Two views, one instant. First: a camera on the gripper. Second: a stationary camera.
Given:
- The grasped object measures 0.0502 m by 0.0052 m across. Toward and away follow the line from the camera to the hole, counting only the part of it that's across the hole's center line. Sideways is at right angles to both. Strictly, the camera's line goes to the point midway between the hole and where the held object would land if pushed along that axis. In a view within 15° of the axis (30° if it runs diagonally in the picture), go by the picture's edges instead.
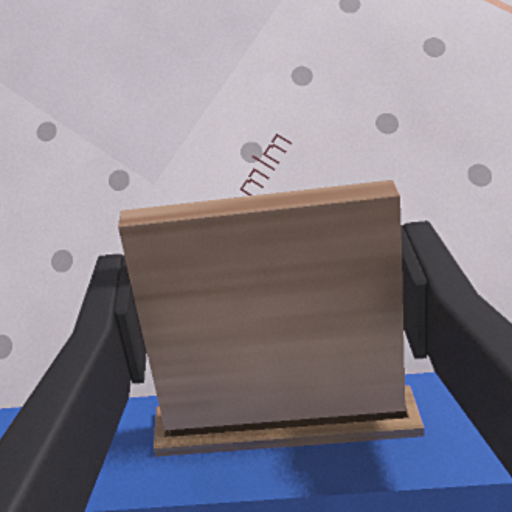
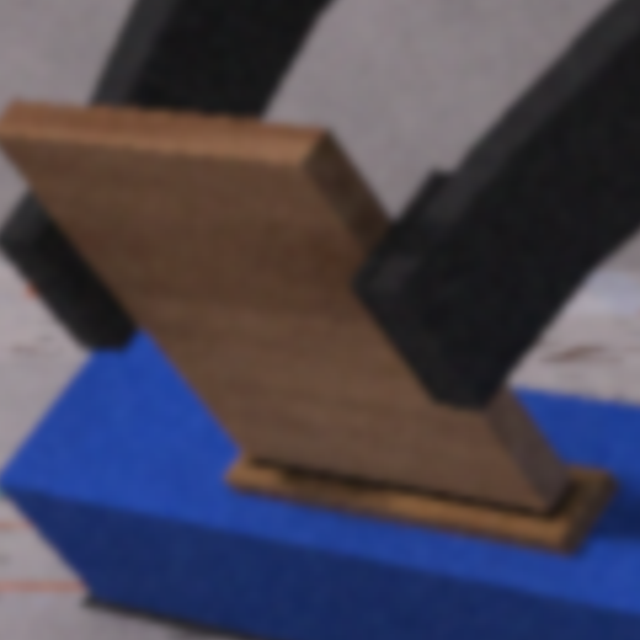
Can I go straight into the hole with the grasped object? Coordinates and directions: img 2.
Yes. It's lined up and straight, so slide it straight in.

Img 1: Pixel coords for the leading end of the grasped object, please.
(281, 410)

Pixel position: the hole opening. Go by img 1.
(283, 415)

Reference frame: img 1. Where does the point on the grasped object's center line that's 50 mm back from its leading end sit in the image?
(257, 217)

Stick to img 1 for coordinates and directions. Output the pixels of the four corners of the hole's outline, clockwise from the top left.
(166, 413), (401, 394), (408, 417), (165, 436)

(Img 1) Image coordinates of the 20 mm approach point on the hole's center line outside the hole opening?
(274, 345)

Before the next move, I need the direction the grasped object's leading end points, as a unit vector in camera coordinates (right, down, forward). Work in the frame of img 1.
[0.16, 0.90, 0.42]

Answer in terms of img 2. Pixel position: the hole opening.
(407, 472)

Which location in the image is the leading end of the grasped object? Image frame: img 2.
(402, 465)

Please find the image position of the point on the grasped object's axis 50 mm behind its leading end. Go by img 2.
(166, 152)

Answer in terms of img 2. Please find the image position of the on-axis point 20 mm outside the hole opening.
(318, 354)

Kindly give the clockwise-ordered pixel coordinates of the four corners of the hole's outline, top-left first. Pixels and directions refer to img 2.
(272, 428), (581, 481), (554, 521), (246, 464)

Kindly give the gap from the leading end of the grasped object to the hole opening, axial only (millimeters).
1.3 mm

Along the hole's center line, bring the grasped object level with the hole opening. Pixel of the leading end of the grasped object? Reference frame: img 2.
(408, 472)

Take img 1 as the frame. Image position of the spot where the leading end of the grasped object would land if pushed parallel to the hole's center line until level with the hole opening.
(282, 415)
